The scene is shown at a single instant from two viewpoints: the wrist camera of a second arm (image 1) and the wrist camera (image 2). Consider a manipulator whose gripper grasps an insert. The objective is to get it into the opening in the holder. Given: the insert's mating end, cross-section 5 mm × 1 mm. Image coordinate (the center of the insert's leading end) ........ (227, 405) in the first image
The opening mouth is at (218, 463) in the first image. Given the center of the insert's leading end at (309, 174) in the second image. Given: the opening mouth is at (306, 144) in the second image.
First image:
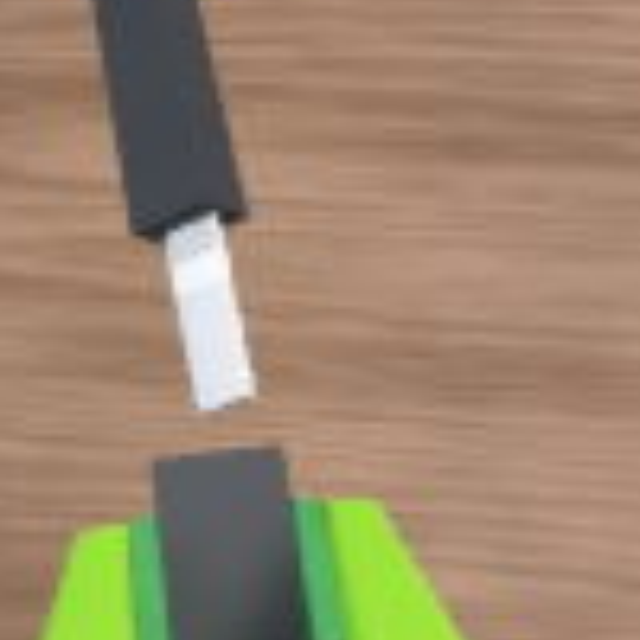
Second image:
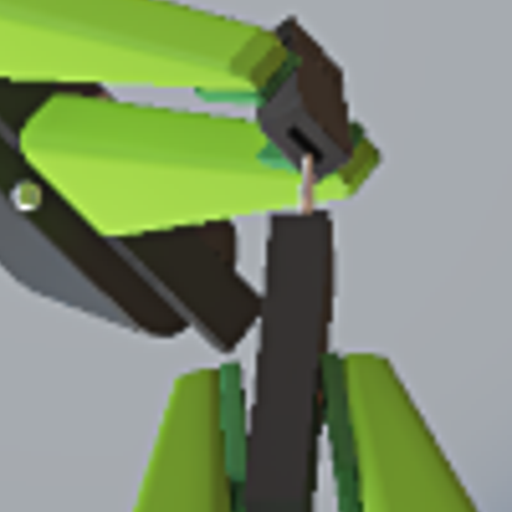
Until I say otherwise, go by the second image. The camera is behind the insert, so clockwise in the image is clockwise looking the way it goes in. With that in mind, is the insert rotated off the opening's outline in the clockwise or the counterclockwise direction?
It's rotated off in the clockwise direction.
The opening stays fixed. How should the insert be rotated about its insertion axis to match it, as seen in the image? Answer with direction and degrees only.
counterclockwise 34 degrees
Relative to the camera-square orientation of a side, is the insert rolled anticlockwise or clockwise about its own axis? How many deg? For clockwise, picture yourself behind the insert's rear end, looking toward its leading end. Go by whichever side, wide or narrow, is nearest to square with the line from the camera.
Unclear from this view: probably between 1° anticlockwise and 32° anticlockwise. A closer look or another angle would help.
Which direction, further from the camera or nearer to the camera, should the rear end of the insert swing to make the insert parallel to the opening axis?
further
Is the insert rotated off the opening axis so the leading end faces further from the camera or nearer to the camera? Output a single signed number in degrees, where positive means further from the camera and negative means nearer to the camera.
+2
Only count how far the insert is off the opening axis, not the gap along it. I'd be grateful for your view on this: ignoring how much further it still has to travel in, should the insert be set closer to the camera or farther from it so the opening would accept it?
closer
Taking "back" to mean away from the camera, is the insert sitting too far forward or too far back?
too far back
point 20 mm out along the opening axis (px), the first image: (187, 221)
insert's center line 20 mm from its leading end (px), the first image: (178, 165)
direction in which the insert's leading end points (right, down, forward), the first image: [0.16, 0.87, -0.46]
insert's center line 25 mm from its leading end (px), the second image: (298, 295)
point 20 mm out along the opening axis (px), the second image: (314, 239)
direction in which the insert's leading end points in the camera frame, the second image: [0.15, -0.40, 0.90]
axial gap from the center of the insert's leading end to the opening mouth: 4.2 mm
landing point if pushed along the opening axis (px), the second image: (307, 155)
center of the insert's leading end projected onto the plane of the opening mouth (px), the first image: (233, 458)
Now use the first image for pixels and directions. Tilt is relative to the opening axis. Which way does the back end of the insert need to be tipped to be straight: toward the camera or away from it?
The back end needs to be tipped away from the camera.
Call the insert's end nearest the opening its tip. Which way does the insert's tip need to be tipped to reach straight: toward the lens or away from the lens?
Toward the lens, by 3°.
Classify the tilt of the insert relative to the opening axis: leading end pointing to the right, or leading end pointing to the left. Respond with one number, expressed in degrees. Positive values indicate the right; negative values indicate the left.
+4
